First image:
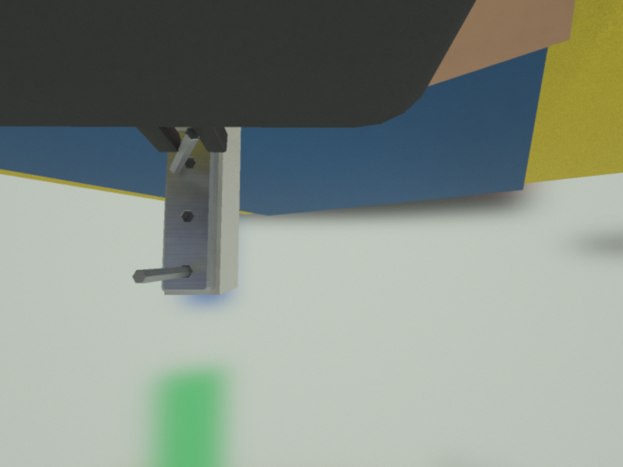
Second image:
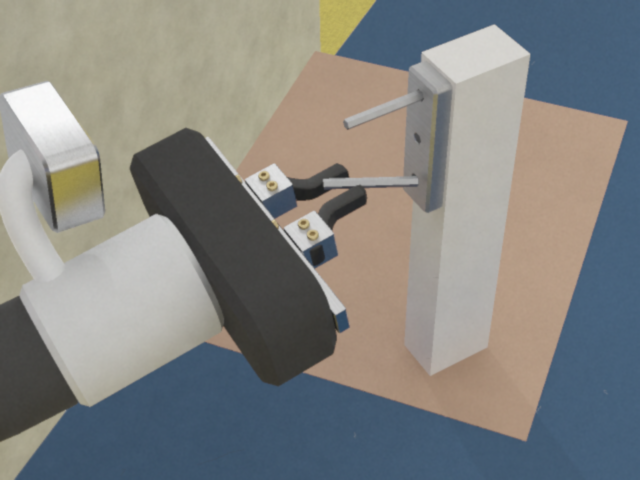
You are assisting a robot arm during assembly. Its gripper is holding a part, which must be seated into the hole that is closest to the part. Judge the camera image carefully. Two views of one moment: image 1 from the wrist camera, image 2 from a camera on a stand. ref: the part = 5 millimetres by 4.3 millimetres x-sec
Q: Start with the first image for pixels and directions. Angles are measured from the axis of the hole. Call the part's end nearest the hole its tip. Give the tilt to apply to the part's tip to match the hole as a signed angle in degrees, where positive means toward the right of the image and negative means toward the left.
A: +30°
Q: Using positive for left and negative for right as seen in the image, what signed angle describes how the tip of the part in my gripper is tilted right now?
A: 30°
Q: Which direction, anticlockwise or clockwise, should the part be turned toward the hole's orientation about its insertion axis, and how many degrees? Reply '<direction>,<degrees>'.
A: clockwise,15
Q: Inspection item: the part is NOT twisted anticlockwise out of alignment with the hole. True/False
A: False
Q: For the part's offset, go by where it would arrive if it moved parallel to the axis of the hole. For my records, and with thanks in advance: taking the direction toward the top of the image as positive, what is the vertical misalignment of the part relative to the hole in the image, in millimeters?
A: -3.5 mm
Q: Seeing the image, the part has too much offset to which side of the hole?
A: The left
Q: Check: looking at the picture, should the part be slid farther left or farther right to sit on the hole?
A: Farther right
